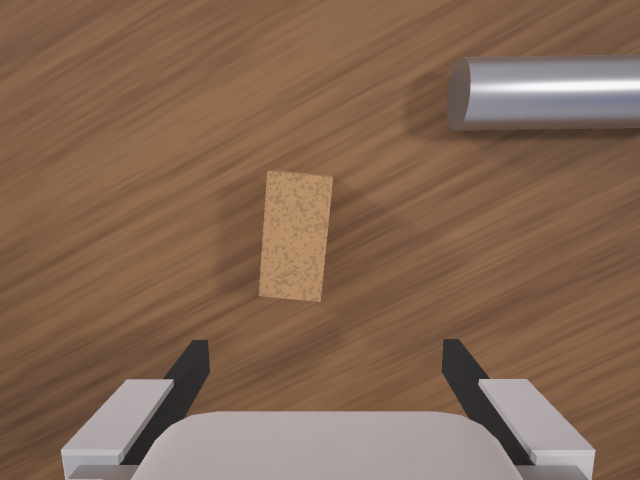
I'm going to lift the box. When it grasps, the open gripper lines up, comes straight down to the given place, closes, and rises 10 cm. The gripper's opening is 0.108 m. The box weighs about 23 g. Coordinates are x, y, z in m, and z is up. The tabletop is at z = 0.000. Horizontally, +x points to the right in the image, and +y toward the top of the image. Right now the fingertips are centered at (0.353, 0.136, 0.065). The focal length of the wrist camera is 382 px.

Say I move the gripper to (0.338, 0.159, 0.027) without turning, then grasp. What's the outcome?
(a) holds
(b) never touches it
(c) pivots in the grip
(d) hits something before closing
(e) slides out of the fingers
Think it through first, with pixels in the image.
Open fingertips: (200, 282) and (396, 281)
Their height above the table: 0.027 m
Way in: clear.
The fingers overlap it by 0.019 m from their tips.
Width at the pads: 0.031 m
Once gripped, the pads press on it head-on.
Weight: about 23 g
Center of mass: (297, 231), 0.028 m horizontally from the middle of where it's gripped
The pads can hold that.
Answer: a

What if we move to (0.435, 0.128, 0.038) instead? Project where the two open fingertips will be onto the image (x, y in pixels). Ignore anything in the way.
(377, 343) and (579, 343)

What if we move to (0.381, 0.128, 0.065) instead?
(269, 370) and (500, 370)

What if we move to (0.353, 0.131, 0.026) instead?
(230, 329) and (420, 329)
